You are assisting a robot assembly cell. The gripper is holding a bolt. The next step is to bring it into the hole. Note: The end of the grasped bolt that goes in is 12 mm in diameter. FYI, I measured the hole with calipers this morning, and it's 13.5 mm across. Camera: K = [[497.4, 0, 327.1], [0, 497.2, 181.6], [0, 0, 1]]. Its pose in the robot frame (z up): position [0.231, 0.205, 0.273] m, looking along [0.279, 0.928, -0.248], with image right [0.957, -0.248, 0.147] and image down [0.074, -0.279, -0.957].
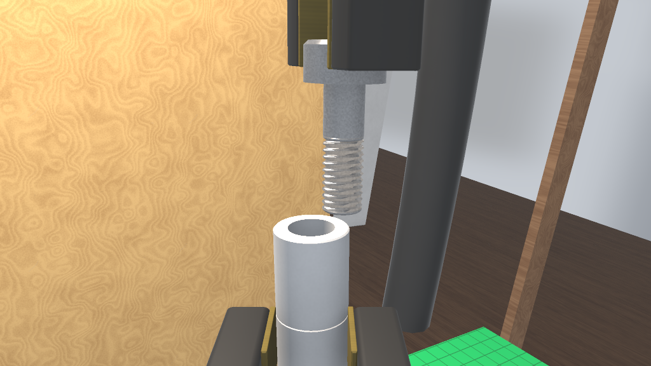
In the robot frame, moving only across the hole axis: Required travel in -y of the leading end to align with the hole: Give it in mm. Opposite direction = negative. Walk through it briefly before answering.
Move right ≈ -8.9 mm, along [0.96, -0.25, 0.15]
Move away from the camera ≈ -5.4 mm, along [0.25, 0.97, 0.03]
y: -8.9 × -0.25 + -5.4 × 0.97 = -3.0 mm
Answer: 3.0

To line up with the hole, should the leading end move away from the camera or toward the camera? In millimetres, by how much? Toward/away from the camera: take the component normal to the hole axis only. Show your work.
Leading end at (341, 209), hole at (311, 227)
Gap along the axis ≈ 3.4 mm
Pushed straight in, it lands at (341, 220)
Its miss has a component of 6.7 px away from the camera
Scale that way ≈ 1.24 px/mm
Offset = 6.7 / 1.24 = 5.4 mm
Answer: toward, 5.4 mm

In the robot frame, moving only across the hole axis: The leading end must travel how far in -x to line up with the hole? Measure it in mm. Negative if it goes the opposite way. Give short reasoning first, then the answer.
Move right ≈ -8.9 mm, along [0.96, -0.25, 0.15]
Move away from the camera ≈ -5.4 mm, along [0.25, 0.97, 0.03]
x: -8.9 × 0.96 + -5.4 × 0.25 = -9.9 mm
Answer: 9.9

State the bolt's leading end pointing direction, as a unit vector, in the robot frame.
[0.13, -0.04, -0.99]

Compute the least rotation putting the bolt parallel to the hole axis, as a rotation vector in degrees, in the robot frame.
[2, -1, 0]

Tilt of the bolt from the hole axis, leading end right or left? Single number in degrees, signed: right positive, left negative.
-1

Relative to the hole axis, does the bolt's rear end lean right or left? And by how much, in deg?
right, 1°

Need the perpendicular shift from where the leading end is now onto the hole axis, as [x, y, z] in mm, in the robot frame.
[-9.8, -3.0, -1.5]

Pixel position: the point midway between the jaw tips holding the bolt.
(344, 67)

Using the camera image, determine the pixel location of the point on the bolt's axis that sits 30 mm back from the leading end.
(344, 106)

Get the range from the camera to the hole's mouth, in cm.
14.3 cm

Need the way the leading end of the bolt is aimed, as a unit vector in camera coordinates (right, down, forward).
[-0.01, 0.97, 0.25]

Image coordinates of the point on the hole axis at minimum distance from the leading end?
(311, 215)

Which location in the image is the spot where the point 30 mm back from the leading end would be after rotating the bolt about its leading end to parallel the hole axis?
(342, 107)

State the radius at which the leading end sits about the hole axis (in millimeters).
10.4 mm
